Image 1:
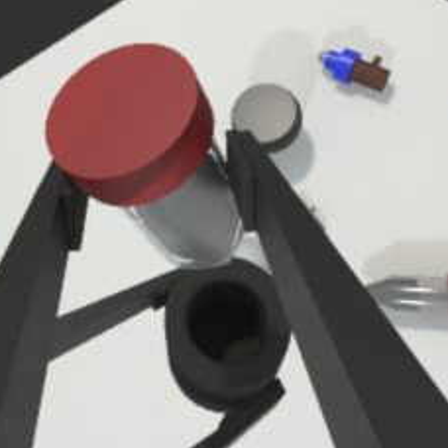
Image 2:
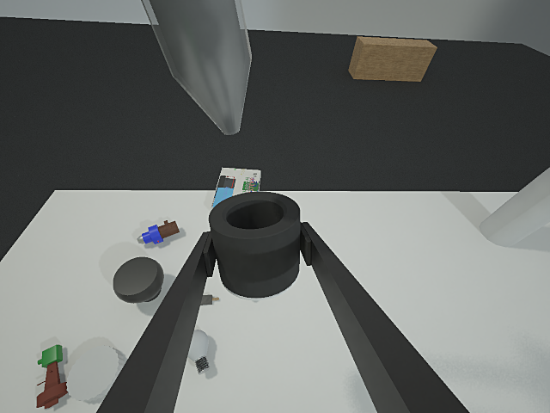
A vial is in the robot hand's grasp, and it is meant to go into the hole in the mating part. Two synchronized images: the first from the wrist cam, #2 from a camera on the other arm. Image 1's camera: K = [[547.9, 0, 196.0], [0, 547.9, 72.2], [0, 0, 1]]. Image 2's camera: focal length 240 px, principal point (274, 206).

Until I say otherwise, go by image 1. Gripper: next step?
Tilt the vial's rear end 17° right and 5° away from the camera, pivoting on its tip. Move the vial 4 mm right and 5 mm towards the camera. Then slide it straight in.
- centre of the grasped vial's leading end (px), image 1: (223, 253)
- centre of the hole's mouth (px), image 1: (227, 317)
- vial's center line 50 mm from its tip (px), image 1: (159, 162)
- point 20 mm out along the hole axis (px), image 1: (231, 293)
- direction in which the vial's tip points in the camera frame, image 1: [0.30, 0.62, 0.72]
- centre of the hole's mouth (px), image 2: (254, 210)
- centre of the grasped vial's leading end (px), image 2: (231, 130)
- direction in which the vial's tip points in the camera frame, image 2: [0.14, 0.68, 0.72]
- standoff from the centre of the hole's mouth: 35 mm
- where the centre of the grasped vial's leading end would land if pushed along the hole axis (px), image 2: (241, 211)
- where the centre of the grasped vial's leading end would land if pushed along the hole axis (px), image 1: (218, 300)
